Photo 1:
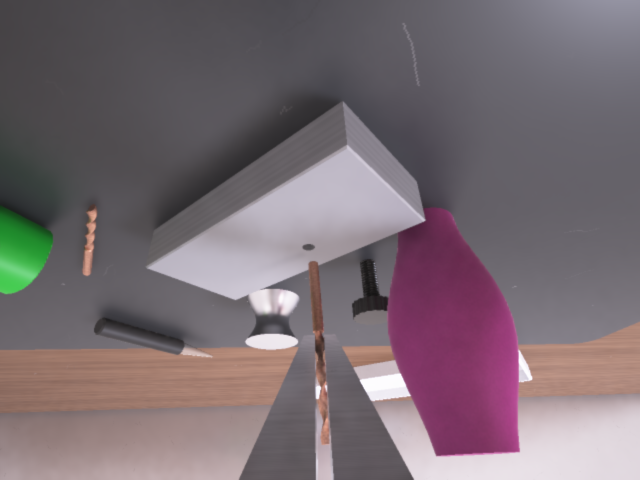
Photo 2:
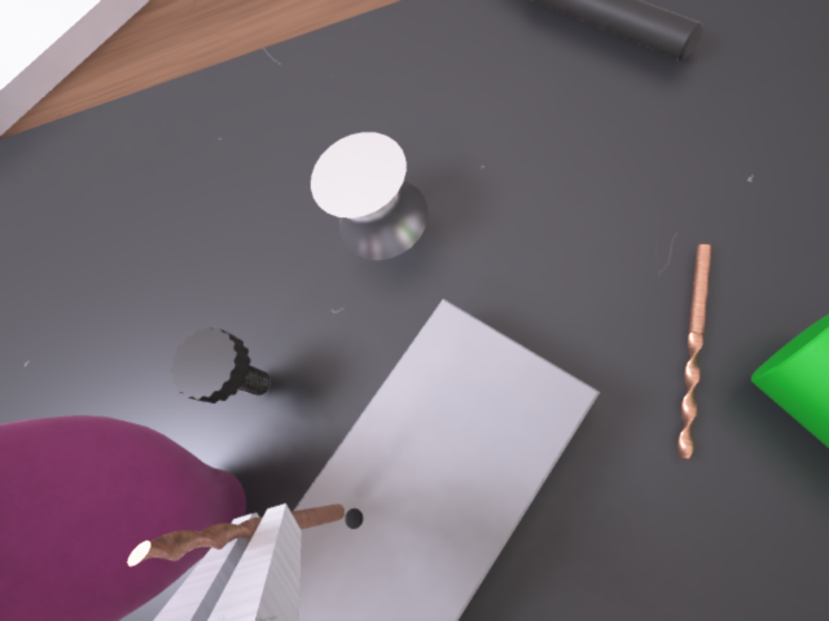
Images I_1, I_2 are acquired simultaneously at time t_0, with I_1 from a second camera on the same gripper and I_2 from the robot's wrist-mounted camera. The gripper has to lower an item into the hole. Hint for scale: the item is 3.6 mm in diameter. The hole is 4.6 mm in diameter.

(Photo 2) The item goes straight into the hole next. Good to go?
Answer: Not yet. Tilt the item's rear end 2 degrees towards the camera, pivoting on its leading end. Move the item 2 mm down in the image and 2 mm towards the camera. Then push it straight in.

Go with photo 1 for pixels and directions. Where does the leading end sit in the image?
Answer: (313, 262)

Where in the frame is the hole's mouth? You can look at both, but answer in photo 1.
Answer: (308, 247)

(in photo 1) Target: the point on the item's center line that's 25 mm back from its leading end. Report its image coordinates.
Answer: (318, 329)

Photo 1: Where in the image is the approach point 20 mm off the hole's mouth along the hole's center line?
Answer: (309, 298)

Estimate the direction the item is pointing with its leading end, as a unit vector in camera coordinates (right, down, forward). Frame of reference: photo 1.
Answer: [-0.08, -0.83, 0.54]

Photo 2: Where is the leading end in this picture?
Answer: (338, 511)

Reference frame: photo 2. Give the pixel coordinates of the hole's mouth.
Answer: (354, 518)

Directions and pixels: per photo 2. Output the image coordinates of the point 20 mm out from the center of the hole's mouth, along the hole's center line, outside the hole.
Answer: (319, 525)

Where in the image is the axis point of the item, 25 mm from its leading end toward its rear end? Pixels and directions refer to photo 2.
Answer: (281, 523)

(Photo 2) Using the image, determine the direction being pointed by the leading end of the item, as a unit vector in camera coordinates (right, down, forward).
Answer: [0.26, 0.30, 0.92]

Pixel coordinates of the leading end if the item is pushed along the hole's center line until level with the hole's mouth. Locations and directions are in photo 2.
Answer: (346, 510)

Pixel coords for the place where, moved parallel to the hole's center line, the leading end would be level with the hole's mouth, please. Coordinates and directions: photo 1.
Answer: (312, 250)
